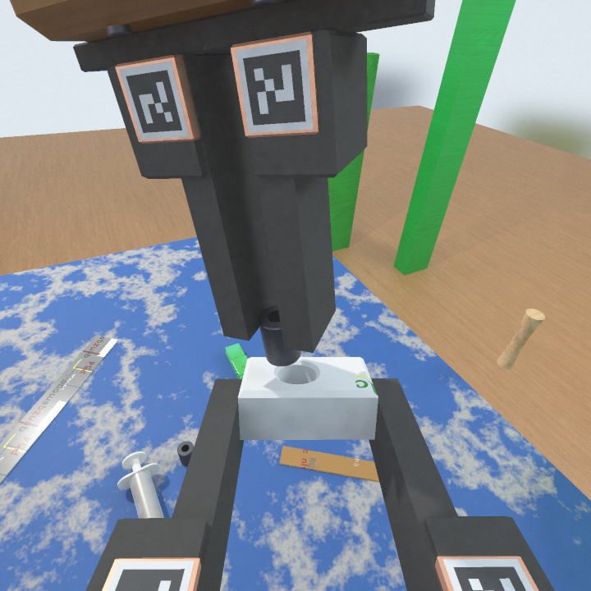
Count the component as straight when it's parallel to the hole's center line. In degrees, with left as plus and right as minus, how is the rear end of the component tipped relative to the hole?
+6°
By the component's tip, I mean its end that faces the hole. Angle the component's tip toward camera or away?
toward
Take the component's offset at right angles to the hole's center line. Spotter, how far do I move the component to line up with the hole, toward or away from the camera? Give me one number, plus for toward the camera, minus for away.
+1.4 mm
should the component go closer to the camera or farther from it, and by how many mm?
closer to the camera, 1.4 mm
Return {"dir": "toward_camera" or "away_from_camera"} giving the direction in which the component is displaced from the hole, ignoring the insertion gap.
{"dir": "away_from_camera"}
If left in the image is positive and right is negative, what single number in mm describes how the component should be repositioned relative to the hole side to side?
-5.0 mm
